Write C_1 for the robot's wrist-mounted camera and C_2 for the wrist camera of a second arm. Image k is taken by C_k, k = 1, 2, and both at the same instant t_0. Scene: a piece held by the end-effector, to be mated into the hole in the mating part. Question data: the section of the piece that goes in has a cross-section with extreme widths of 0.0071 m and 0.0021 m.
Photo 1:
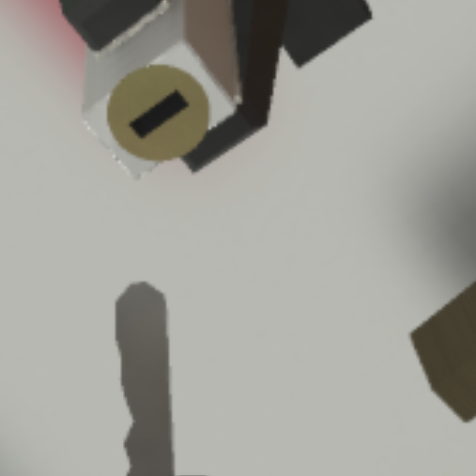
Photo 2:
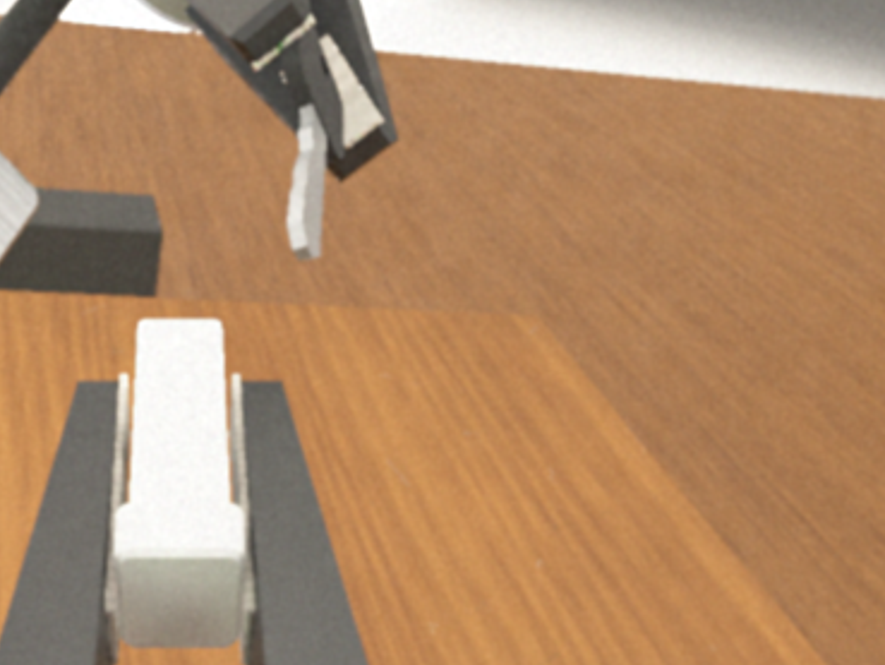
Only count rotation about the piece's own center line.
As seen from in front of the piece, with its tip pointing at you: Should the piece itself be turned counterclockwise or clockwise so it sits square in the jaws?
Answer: Counterclockwise
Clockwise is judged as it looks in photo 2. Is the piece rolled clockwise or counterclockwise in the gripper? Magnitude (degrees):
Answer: 12° clockwise
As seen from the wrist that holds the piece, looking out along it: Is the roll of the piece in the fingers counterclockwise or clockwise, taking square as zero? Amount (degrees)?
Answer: 12° counterclockwise
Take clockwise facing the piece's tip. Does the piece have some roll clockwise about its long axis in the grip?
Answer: Yes
